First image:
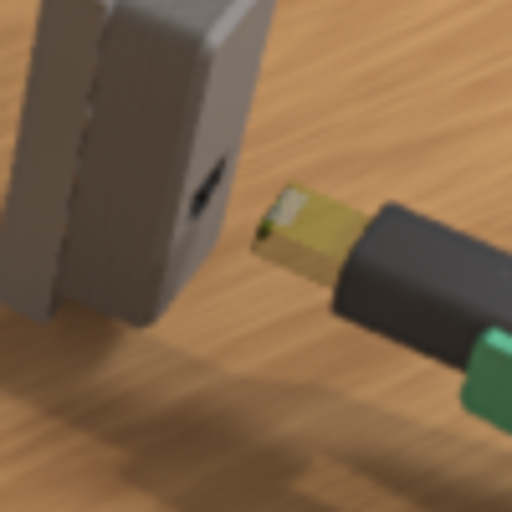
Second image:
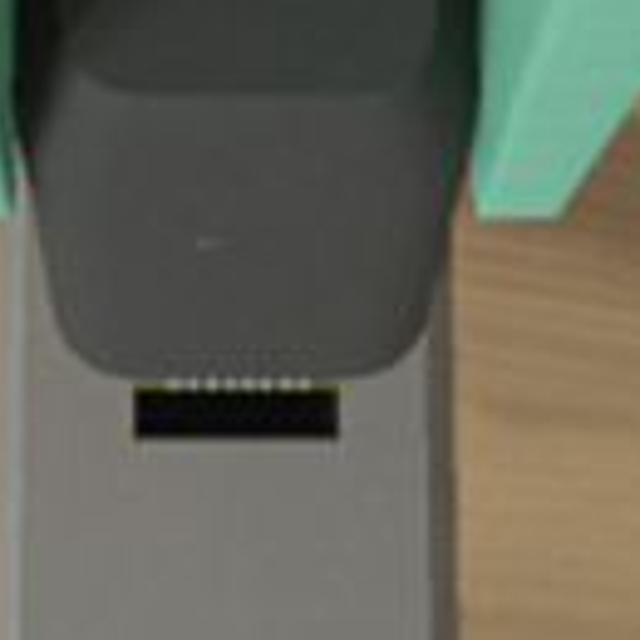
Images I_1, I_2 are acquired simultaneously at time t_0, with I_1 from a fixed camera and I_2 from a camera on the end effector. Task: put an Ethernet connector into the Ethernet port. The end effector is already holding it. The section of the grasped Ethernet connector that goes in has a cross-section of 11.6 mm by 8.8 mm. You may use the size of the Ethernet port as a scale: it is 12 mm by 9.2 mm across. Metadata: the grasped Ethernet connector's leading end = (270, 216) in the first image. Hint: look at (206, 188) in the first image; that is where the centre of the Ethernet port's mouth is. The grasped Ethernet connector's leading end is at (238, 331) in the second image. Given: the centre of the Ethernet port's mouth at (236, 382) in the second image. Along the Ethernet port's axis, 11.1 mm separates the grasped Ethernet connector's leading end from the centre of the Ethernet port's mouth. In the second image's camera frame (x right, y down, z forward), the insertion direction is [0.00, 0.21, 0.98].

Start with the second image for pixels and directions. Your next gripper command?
It's lined up and straight, so slide it straight in.

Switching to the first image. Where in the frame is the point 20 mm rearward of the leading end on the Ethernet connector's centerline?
(387, 269)

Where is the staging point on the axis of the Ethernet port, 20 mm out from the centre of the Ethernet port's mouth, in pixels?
(322, 240)

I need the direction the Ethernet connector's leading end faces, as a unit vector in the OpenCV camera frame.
[-0.83, -0.44, 0.34]

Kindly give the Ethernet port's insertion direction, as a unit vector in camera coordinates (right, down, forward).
[-0.83, -0.44, 0.35]

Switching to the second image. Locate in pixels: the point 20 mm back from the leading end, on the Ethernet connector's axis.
(241, 214)

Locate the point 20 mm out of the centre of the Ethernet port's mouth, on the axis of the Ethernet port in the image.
(240, 280)

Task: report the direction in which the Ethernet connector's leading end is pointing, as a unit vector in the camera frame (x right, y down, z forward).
[0.01, 0.21, 0.98]

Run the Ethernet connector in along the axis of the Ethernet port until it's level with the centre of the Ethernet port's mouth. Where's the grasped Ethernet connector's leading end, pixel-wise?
(236, 384)

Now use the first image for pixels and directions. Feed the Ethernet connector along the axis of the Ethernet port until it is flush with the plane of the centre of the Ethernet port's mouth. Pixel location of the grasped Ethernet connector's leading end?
(206, 188)
